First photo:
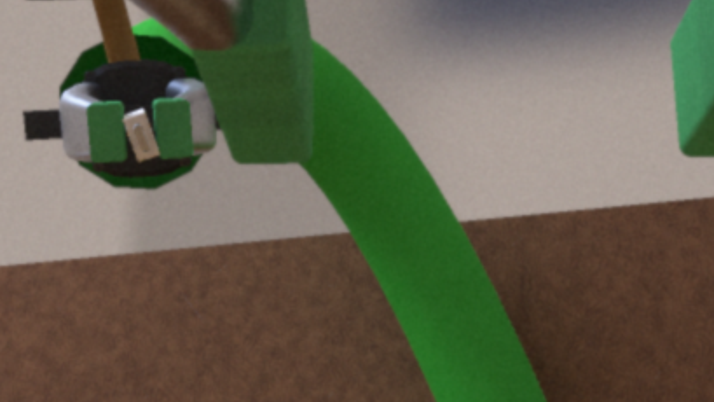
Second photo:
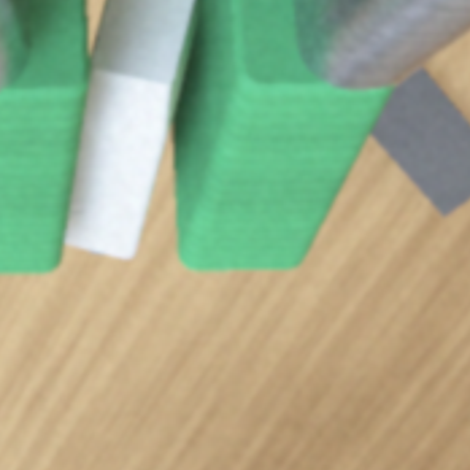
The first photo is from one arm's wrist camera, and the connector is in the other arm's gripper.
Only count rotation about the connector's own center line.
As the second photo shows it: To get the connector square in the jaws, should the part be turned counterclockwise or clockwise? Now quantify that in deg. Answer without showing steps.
counterclockwise, 16°
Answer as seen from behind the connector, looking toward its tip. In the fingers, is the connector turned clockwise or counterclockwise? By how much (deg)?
clockwise, 16°
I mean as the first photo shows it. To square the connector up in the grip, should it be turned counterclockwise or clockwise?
clockwise
